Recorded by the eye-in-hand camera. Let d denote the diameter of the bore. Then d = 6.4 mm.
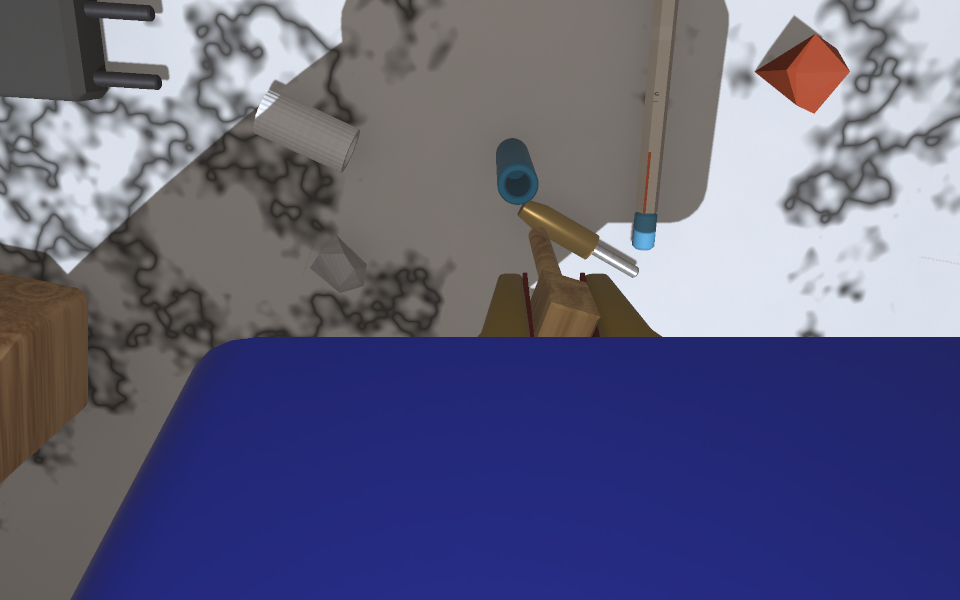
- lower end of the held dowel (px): (538, 235)

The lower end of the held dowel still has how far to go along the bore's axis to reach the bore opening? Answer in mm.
Can't tell exactly when looking along the axis: probably 1 to 19 mm. A look from the side would settle it.

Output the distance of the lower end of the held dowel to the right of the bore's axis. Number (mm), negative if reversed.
4.7

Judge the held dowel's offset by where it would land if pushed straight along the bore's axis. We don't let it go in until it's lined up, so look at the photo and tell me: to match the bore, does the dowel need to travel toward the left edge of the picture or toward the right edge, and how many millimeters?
Toward the left edge, 4.7 mm
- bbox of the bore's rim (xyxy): [505, 172, 530, 197]
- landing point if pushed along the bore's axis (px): (535, 224)
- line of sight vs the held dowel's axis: 19°
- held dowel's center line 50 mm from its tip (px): (564, 325)

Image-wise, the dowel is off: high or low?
Low
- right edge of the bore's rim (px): (530, 184)
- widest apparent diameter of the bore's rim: 25 px
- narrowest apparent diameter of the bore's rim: 25 px
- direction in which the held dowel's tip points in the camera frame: [-0.01, -0.40, 0.92]

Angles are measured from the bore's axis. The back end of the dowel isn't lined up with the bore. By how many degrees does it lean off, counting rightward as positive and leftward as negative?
+2°

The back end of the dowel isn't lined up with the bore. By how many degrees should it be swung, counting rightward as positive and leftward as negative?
-2°

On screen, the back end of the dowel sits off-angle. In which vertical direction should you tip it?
Up

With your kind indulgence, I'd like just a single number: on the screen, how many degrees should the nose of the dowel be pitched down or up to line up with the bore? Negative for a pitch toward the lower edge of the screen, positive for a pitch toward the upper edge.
-3°
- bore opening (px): (517, 184)
